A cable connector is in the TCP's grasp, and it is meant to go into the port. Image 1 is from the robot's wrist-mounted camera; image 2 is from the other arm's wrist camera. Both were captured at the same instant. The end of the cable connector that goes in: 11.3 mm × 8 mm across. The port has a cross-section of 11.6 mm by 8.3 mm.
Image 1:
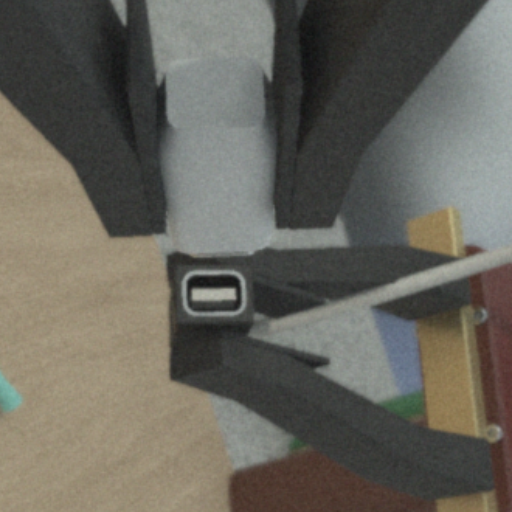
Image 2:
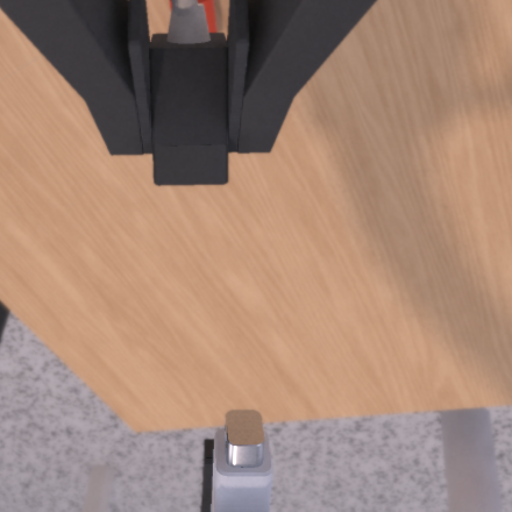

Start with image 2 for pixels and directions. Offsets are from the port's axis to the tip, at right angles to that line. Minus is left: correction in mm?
-10.4 mm
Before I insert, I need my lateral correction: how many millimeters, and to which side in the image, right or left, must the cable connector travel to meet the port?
10.4 mm, left
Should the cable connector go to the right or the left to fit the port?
It should go to the left.
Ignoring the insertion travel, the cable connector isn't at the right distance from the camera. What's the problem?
It's too far from the camera.
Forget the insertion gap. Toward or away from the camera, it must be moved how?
Toward the camera
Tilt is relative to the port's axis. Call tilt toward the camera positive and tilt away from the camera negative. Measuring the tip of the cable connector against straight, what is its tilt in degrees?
+6°
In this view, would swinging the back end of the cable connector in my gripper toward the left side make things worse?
Yes
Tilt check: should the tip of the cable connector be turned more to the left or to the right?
left
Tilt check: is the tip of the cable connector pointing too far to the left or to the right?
right
